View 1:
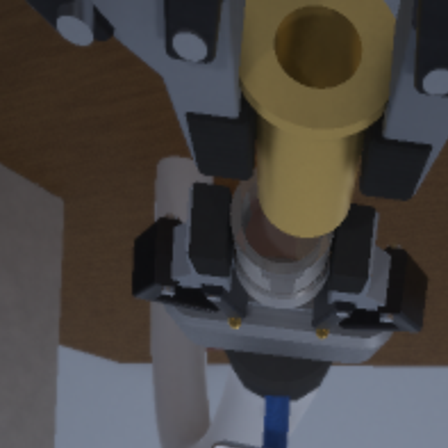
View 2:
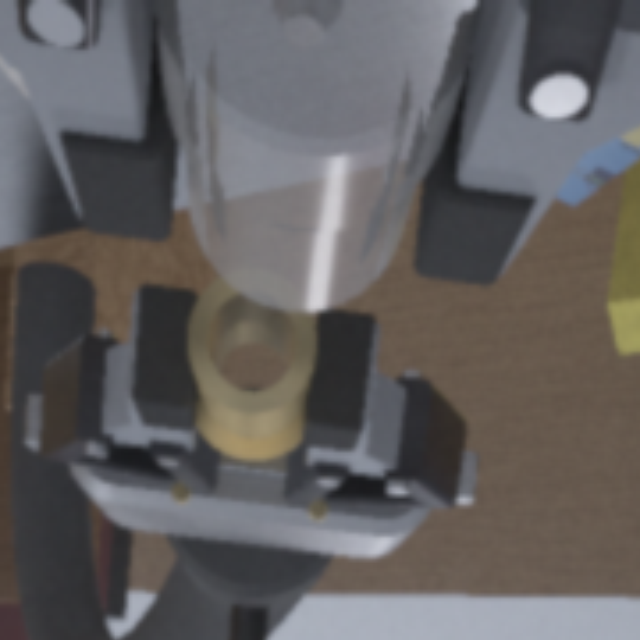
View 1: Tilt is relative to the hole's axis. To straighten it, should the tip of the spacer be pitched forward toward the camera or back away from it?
The tip should be pitched back away from the camera.
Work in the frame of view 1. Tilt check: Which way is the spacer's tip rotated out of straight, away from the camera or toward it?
The tip is rotated 14° toward the camera.
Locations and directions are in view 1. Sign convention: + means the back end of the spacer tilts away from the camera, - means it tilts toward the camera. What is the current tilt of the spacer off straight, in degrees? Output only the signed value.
+14
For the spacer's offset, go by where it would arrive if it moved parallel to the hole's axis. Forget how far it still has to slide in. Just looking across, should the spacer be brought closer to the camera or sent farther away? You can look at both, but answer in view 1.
farther away
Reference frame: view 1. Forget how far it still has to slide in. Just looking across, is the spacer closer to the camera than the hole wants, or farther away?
closer
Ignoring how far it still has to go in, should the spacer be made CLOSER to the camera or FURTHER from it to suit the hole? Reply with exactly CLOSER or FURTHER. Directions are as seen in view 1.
FURTHER
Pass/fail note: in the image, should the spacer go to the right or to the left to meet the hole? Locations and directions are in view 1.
To the left
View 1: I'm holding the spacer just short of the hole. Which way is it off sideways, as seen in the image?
Right.
